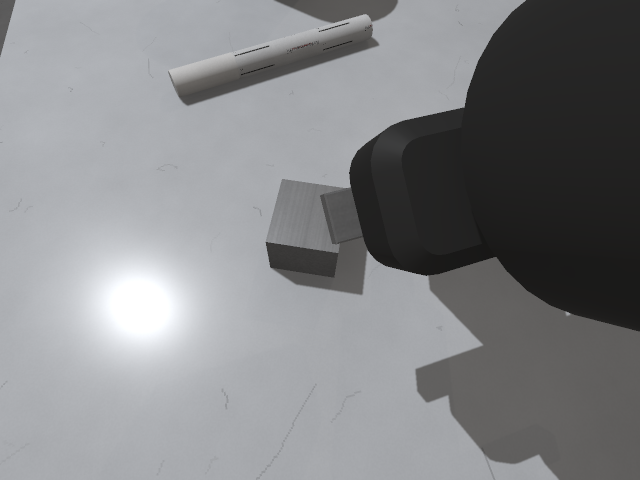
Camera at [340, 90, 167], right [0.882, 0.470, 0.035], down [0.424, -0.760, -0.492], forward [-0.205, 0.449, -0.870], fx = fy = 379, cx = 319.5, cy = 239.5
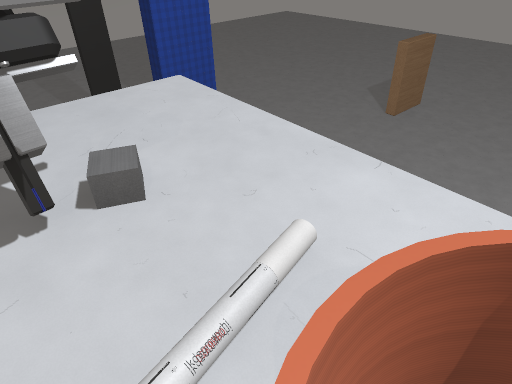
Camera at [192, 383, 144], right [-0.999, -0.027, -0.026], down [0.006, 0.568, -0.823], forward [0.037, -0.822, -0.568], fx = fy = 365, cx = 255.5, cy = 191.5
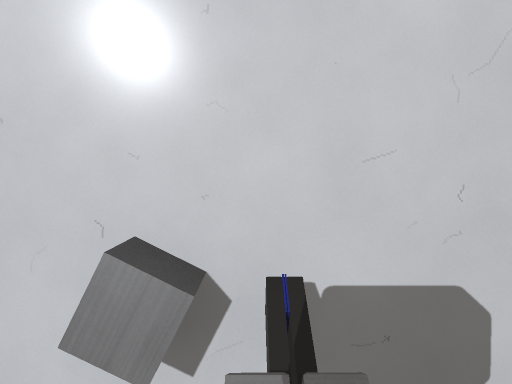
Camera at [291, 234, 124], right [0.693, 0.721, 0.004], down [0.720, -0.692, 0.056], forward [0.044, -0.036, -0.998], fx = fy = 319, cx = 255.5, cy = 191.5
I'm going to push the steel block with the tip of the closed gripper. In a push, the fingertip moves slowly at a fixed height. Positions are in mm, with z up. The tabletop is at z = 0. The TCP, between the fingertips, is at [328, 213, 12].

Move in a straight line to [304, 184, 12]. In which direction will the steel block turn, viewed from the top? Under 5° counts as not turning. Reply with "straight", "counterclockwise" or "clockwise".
counterclockwise

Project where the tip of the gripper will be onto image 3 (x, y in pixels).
[178, 299]
